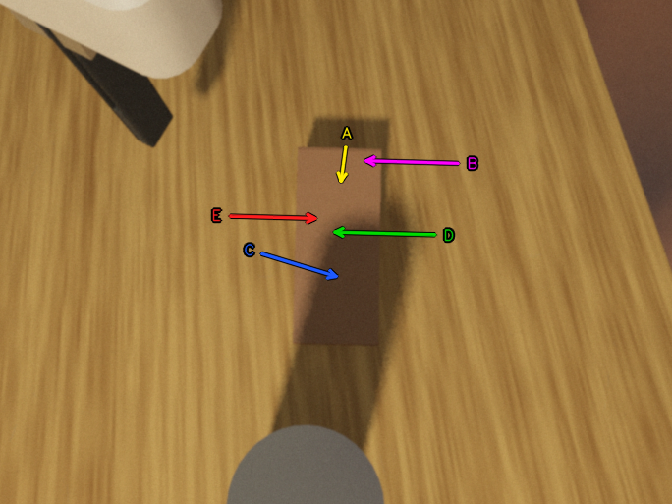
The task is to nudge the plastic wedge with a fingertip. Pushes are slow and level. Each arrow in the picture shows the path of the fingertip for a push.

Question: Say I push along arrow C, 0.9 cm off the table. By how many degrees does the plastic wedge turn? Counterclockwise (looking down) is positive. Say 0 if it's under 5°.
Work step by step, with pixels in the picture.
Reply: The push goes from [261, 253] to [336, 276].
In the picture, it goes mostly right.
The center of mass is at [336, 226].
The push's line passes below the center of mass.
Pushing right, below the center of mass, turns it counterclockwise.
Answer: 35
